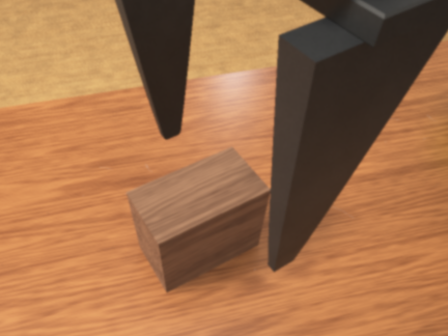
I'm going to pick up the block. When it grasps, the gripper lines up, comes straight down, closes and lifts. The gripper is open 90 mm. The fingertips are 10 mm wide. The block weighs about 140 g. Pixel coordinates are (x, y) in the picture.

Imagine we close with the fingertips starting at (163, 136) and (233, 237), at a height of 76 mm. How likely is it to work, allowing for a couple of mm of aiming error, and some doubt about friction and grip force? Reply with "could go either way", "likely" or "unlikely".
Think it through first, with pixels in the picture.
Way in: clear.
Between the pads: nothing. They close 10 mm short of it.
Answer: unlikely
